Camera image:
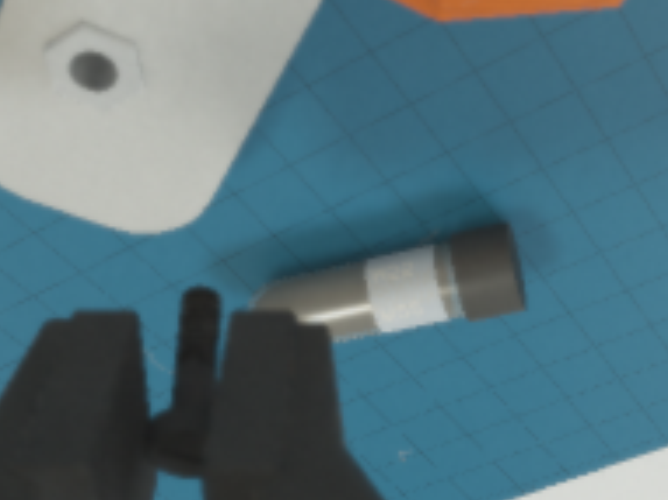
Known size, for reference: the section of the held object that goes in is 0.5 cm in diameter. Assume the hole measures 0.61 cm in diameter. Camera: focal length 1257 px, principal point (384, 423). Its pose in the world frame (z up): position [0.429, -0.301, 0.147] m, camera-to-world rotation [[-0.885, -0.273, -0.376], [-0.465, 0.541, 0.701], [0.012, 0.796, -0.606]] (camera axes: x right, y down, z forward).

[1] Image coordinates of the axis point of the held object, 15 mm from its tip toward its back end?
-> (192, 400)
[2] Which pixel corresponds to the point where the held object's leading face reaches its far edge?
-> (199, 311)
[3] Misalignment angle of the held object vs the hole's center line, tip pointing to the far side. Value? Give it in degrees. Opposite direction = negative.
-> -2
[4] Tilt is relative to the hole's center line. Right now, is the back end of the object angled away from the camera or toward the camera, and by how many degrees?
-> Away from the camera, 2 degrees
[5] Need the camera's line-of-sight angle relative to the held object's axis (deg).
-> 50°
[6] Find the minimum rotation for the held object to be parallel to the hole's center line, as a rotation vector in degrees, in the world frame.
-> [2, 1, 0]
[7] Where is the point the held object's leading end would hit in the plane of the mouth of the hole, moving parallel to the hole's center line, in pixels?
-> (217, 145)
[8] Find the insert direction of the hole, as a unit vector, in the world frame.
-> [0.00, 0.00, -1.00]
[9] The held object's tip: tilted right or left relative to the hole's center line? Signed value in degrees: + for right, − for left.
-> -1
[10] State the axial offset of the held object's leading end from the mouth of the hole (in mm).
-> 27 mm
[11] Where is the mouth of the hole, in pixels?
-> (93, 71)
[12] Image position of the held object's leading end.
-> (201, 298)
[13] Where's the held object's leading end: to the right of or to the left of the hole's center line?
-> right
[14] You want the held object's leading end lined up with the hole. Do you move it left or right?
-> left
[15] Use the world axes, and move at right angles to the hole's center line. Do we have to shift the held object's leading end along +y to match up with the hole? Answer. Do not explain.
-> no
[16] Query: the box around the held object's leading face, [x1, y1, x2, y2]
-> [181, 284, 222, 311]
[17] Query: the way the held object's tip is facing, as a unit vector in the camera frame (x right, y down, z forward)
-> [-0.02, -0.82, 0.57]
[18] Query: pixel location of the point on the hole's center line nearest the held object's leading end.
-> (61, 226)
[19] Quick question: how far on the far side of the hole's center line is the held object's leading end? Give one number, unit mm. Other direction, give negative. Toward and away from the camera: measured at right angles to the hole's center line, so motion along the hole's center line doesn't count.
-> 8
